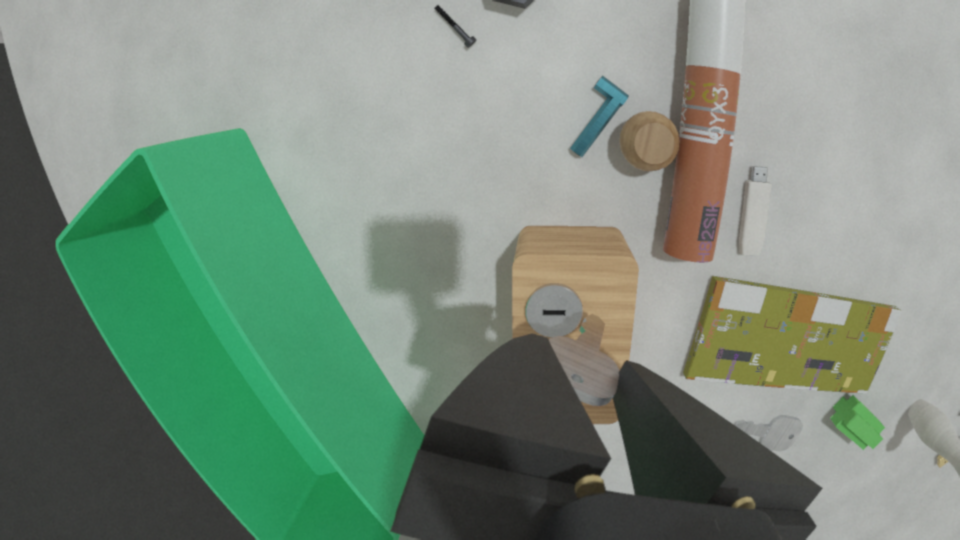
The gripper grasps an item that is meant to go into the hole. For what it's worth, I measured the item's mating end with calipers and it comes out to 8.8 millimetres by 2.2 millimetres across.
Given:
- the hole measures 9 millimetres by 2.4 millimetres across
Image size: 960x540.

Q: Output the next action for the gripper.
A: Tilt the item's rear end 12° right, pivoting on its tip. Roll it 20° counterclockwise, as seen from its rear end. Shift the item 15 mm left and 1 mm away from the camera. Then push it straight in.
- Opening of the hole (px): (554, 312)
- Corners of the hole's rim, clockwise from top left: (542, 309), (565, 310), (565, 315), (542, 315)
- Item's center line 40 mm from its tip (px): (577, 376)
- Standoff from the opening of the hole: 10 mm
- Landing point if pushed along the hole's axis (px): (592, 306)
